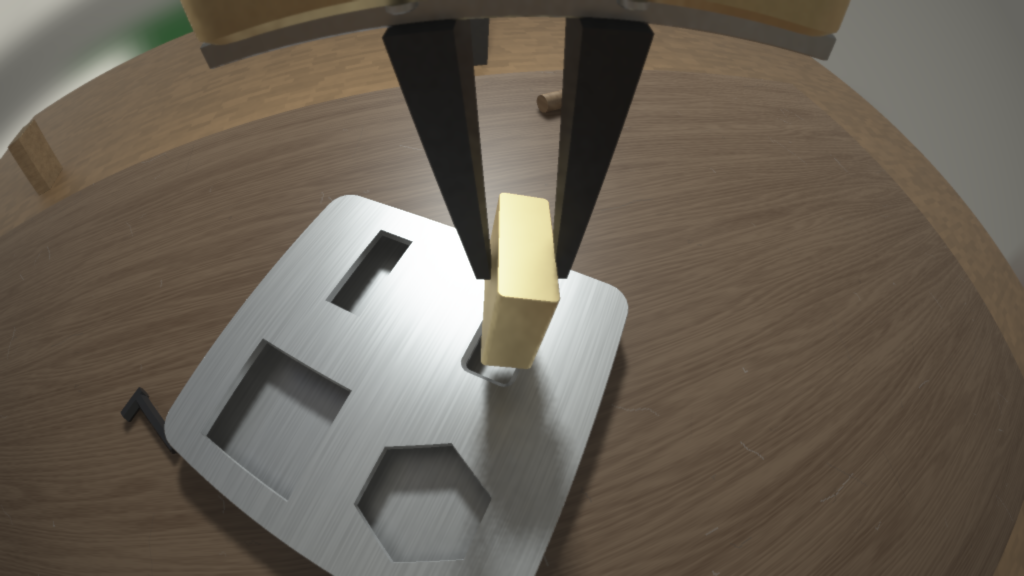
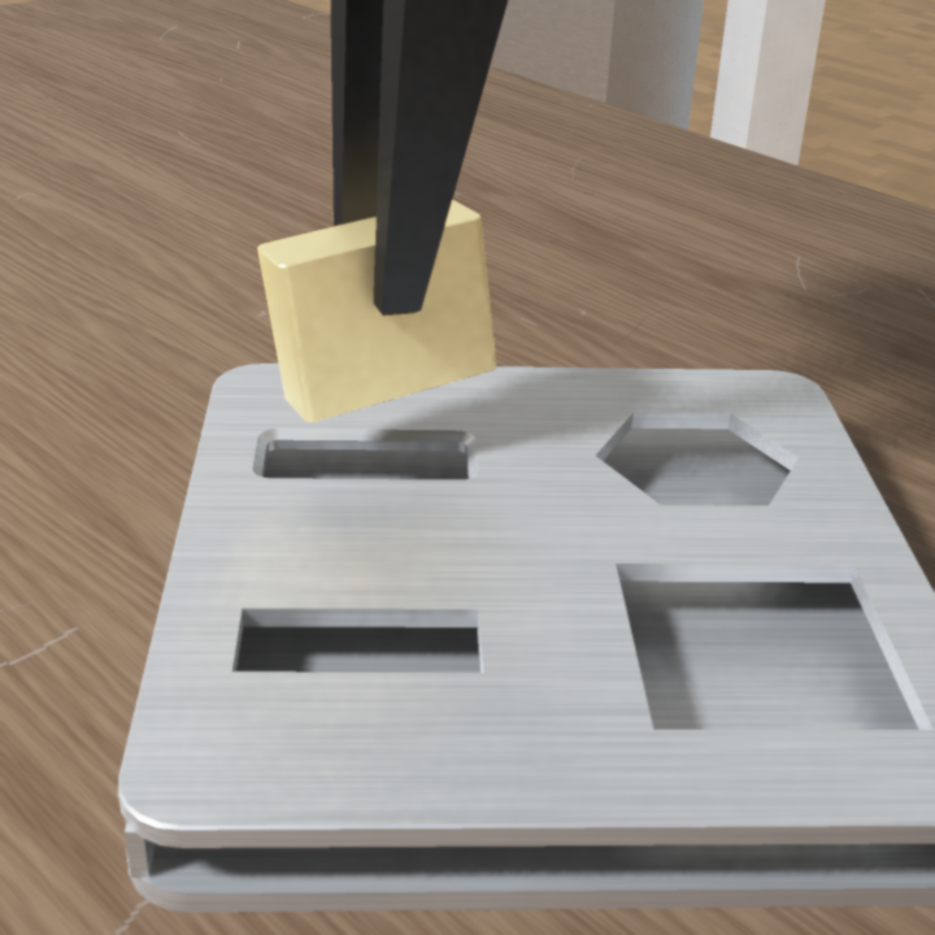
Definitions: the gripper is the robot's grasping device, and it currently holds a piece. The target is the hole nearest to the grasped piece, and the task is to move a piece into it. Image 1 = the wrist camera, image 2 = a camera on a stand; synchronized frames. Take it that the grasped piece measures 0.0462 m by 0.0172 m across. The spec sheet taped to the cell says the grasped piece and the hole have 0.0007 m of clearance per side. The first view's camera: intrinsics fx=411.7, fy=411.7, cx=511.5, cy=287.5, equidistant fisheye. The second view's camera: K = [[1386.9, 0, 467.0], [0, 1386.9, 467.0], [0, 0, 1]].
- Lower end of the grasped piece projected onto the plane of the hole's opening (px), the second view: (391, 453)
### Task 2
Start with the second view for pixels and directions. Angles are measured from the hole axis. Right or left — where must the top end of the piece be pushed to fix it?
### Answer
It must be pushed to the right.
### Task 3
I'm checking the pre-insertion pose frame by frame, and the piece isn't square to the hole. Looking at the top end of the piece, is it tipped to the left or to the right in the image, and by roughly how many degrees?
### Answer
To the left, about 8°
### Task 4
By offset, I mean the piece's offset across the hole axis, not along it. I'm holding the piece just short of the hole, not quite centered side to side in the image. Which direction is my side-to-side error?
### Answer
Rightward.
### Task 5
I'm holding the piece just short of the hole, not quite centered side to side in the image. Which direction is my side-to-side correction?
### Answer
Leftward.
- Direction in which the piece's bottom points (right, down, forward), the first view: [-0.18, 0.65, 0.74]
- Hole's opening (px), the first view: (509, 326)
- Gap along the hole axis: 18.6 mm
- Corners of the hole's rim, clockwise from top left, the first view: (510, 276), (550, 290), (507, 384), (463, 365)
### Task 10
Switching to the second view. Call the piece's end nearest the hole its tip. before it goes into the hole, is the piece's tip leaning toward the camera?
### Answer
yes
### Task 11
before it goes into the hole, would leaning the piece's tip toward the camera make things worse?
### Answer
yes
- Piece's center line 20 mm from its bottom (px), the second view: (379, 300)
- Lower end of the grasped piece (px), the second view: (391, 383)
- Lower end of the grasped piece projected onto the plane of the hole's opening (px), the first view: (503, 337)
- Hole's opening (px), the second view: (366, 453)
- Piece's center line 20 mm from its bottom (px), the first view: (516, 275)
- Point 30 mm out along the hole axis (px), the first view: (514, 283)
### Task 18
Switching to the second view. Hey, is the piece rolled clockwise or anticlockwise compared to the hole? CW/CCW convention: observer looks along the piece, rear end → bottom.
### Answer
Anticlockwise
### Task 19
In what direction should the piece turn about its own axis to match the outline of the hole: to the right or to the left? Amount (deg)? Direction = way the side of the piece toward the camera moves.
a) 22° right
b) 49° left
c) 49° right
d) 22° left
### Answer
d
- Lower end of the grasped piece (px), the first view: (506, 312)
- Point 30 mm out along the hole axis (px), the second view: (366, 337)
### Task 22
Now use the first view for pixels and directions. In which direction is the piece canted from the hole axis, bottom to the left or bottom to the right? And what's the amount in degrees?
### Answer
Left, 6°
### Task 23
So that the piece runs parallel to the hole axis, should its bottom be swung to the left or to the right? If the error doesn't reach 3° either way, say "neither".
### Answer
Right
